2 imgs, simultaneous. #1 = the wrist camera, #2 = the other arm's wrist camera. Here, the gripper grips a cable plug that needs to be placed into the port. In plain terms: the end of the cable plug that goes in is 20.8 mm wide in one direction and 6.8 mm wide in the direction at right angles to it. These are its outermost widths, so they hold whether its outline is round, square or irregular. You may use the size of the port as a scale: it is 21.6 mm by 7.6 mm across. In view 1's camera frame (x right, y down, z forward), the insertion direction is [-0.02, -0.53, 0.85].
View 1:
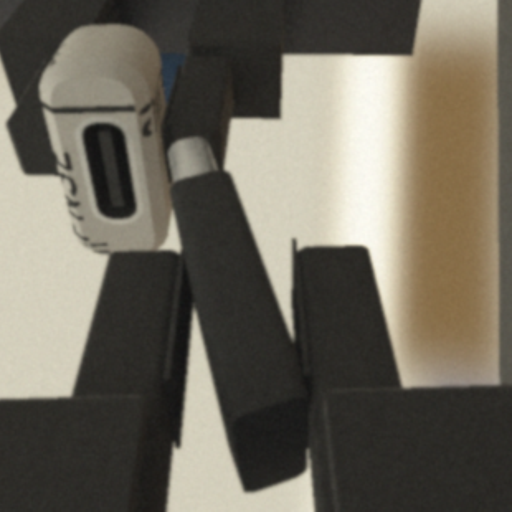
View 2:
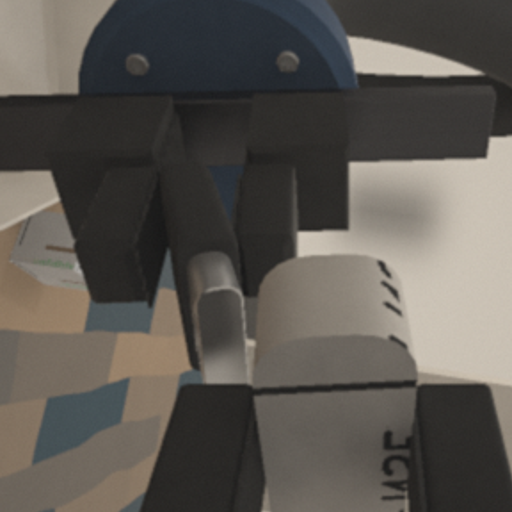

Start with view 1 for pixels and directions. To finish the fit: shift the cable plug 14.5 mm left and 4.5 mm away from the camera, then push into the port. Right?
No. Tilt the cable plug's rear end 17° left and 3° towards the camera, pivoting on its tip. Twist it 3° clockwise, as seen from its rear end. Then make that move, and slide it straight in.
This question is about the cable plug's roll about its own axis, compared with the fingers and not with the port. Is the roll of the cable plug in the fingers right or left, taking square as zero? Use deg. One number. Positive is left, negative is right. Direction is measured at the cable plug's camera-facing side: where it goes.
2
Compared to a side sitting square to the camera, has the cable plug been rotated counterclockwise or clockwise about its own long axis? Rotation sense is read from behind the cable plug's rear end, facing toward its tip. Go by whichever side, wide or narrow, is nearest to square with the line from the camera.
clockwise
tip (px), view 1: (194, 182)
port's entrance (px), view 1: (110, 173)
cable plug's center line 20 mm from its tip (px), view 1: (221, 274)
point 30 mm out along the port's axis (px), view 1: (67, 305)
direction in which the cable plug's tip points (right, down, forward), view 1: [-0.29, -0.62, 0.73]
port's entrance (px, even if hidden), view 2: (327, 360)
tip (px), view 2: (223, 347)
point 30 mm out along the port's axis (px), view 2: (322, 236)
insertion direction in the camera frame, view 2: [0.07, 0.62, -0.78]
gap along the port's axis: 3.4 mm
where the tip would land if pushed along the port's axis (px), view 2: (221, 365)
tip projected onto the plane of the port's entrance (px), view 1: (195, 170)
